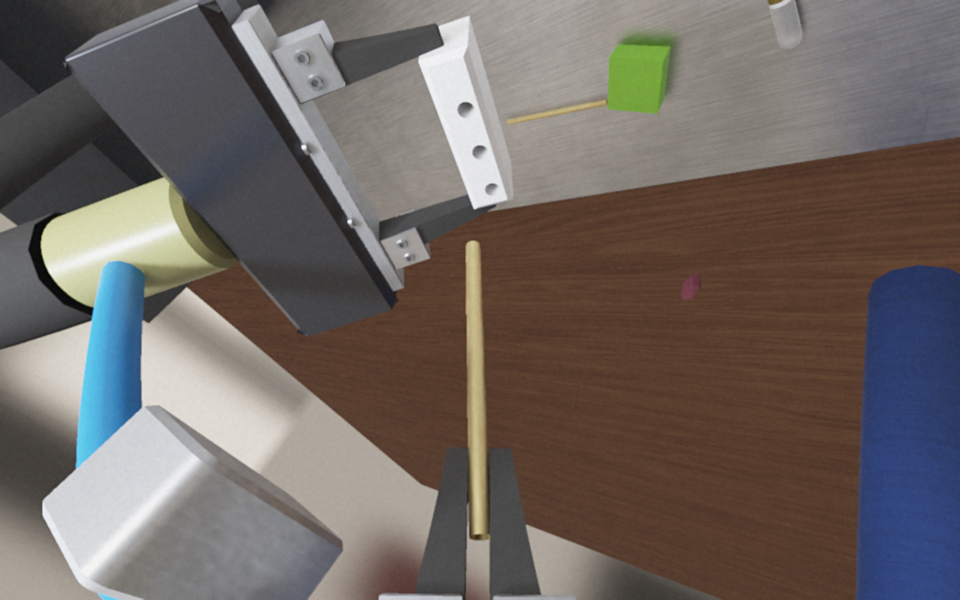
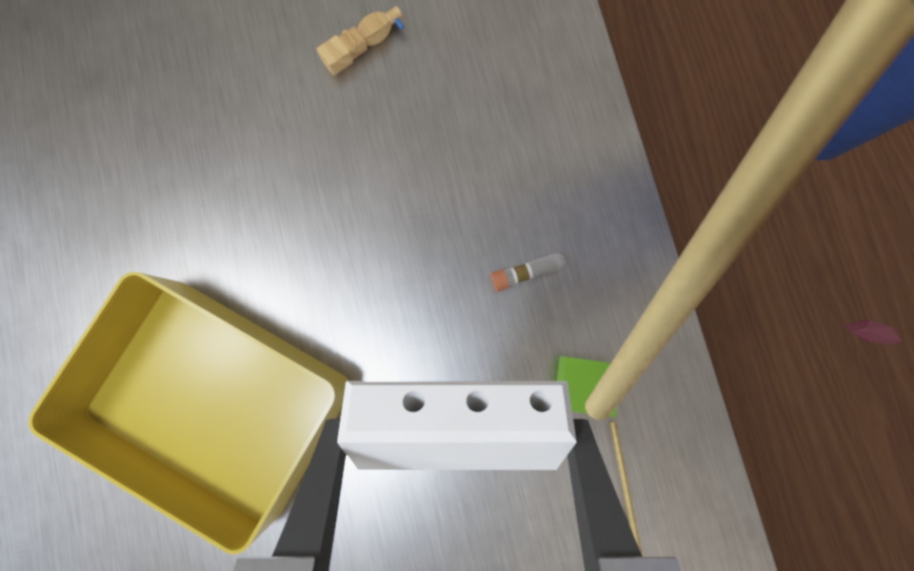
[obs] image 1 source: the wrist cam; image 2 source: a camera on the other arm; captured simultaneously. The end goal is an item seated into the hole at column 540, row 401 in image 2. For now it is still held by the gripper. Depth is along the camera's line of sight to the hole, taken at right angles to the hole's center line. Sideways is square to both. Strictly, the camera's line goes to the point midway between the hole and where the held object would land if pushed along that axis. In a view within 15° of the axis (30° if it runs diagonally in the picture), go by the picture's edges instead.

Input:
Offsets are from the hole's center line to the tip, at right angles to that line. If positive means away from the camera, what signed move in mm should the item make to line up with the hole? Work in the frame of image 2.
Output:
+4 mm

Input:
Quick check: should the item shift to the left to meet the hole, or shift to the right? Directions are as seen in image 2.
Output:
It should shift to the left.

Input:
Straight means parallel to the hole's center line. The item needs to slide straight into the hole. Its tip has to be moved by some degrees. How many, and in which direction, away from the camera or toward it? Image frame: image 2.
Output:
2 degrees, away from the camera.

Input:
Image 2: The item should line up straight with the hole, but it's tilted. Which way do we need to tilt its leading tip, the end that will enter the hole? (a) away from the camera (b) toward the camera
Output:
a

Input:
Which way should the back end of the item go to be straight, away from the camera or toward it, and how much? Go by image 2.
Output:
Toward the camera, 2 degrees.
